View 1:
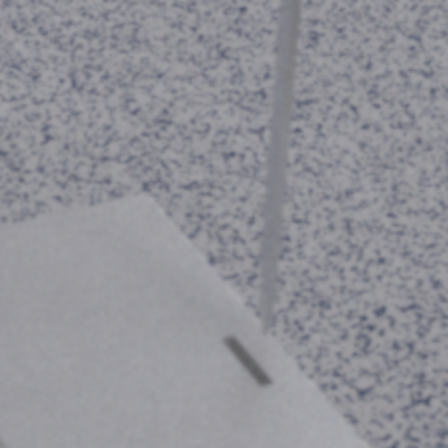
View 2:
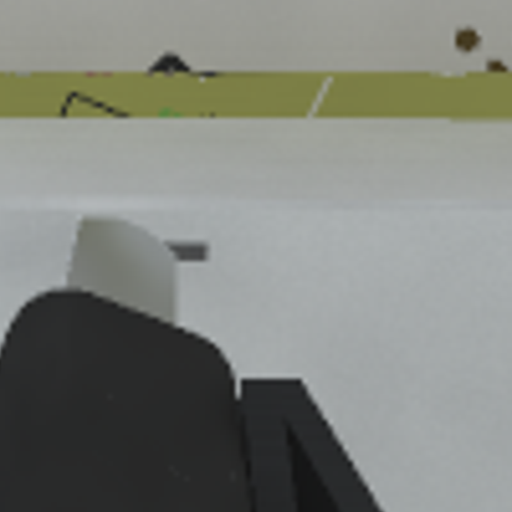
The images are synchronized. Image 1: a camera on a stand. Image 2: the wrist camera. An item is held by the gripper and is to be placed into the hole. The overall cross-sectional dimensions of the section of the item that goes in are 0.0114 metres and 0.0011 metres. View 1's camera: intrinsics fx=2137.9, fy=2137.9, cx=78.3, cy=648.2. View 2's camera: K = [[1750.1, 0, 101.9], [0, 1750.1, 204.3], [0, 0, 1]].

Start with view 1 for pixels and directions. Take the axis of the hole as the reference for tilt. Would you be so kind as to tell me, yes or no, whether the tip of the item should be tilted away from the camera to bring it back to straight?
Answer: Yes

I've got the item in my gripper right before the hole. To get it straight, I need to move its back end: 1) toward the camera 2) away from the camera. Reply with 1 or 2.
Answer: 1

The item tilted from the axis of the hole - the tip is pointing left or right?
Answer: left

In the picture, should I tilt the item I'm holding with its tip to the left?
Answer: No

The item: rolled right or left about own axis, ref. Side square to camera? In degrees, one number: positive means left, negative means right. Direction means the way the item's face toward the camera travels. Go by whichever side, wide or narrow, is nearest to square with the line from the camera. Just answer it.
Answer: -7

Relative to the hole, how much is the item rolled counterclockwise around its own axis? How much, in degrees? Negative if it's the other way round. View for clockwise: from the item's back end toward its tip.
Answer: -21

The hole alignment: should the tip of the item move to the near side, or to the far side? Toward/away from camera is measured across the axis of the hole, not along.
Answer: near side

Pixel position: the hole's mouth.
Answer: (246, 360)

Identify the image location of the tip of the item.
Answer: (264, 328)

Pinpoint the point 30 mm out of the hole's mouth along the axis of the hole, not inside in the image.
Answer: (252, 153)

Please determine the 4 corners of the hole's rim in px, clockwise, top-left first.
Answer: (220, 338), (233, 335), (274, 383), (260, 386)

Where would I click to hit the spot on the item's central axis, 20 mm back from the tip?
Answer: (275, 189)

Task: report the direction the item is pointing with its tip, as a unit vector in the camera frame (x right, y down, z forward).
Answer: [-0.02, 0.78, 0.62]

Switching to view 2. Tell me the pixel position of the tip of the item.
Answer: (128, 224)

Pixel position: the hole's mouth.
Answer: (155, 252)

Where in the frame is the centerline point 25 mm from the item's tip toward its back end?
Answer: (123, 275)

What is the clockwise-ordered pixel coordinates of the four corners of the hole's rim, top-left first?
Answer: (103, 244), (208, 244), (207, 260), (103, 259)

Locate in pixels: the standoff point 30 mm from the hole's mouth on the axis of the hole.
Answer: (162, 336)

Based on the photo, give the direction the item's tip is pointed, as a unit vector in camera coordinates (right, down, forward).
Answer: [0.04, -0.20, 0.98]

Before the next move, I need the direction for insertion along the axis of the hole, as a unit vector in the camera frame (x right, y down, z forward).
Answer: [0.01, -0.26, 0.97]

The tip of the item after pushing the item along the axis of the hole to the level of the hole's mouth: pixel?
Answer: (128, 219)

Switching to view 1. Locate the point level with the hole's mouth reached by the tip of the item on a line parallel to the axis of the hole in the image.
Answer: (263, 341)
